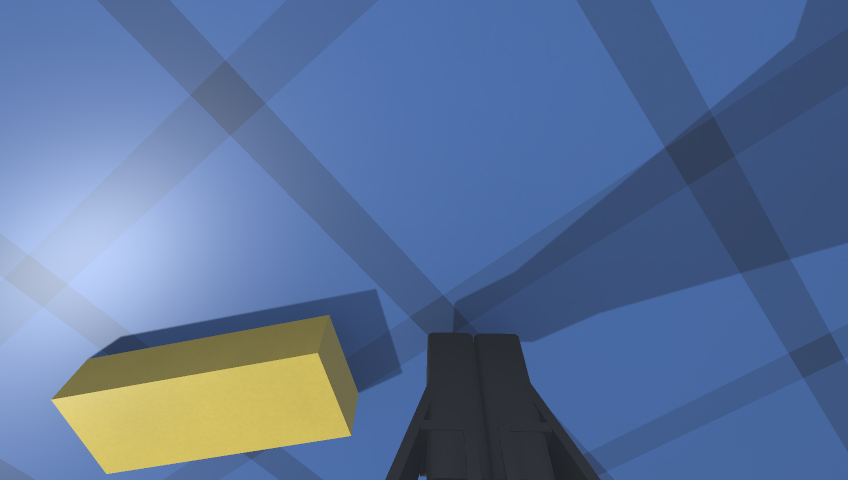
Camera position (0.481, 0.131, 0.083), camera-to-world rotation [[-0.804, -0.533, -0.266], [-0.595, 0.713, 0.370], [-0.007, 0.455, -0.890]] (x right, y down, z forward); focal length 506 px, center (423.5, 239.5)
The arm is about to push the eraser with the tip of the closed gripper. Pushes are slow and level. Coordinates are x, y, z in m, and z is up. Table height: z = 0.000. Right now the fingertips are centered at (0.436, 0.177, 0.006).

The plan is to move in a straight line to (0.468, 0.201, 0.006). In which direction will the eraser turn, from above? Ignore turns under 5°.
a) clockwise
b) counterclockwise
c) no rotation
b
